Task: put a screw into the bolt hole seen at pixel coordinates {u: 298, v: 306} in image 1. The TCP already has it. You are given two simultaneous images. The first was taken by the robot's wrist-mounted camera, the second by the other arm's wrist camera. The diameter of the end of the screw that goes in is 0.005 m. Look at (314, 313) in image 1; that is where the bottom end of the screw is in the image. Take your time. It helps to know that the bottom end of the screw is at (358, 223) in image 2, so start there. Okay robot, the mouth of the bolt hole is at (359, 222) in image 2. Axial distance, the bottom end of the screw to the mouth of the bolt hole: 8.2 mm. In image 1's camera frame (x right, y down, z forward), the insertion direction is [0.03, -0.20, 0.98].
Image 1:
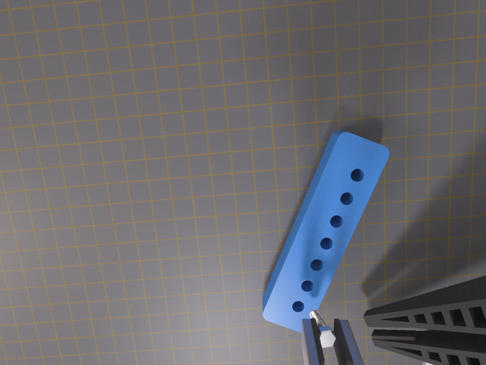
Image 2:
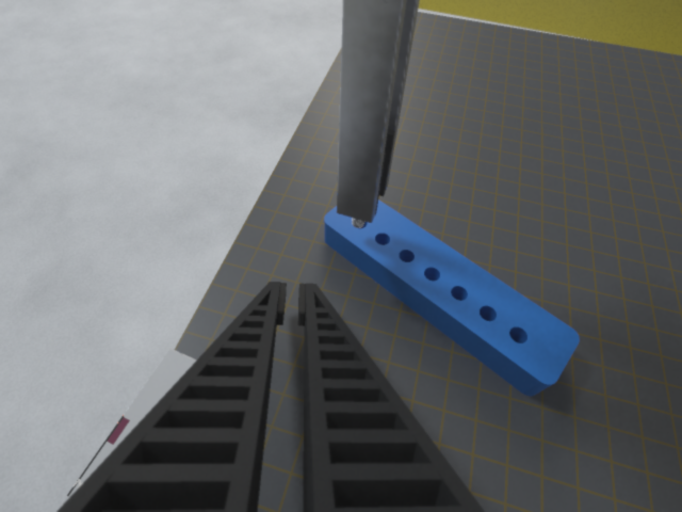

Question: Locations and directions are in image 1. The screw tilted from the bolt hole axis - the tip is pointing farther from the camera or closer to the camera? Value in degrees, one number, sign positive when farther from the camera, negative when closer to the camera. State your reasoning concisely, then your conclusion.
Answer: If it were straight, the screw would be seen about 33° from end-on
It's seen about 32° from end-on
Its rear end leans 33 - 32 = 1° closer to the camera, so its tip points farther from the camera
Answer: 1

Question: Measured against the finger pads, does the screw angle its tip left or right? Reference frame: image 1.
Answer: Left

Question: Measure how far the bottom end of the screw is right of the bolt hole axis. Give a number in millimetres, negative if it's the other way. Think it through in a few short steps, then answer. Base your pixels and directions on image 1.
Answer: Tip at (314, 313), bolt hole at (298, 306)
Gap along the axis ≈ 8.2 mm
Pushed straight in, it lands at (311, 304)
Its miss has a component of 13.6 px right
Scale that way ≈ 1.96 px/mm
Offset = 13.6 / 1.96 = 6.9 mm
Answer: 6.9

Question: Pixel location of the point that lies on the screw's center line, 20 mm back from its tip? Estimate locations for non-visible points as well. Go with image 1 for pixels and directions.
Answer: (326, 337)

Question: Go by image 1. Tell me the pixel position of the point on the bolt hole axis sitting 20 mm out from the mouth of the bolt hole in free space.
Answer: (303, 330)

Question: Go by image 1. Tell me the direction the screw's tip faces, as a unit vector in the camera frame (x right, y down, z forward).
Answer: [-0.06, -0.16, 0.99]

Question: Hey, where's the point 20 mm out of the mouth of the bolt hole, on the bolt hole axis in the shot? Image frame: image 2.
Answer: (363, 189)

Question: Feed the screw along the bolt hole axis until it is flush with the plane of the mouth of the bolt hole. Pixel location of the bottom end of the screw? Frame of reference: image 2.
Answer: (356, 235)

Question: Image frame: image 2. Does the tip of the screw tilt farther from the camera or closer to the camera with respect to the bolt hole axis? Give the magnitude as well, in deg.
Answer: Can't tell exactly from this view: somewhere between 16° closer and 17° farther. I'd look again from closer, or from another side.
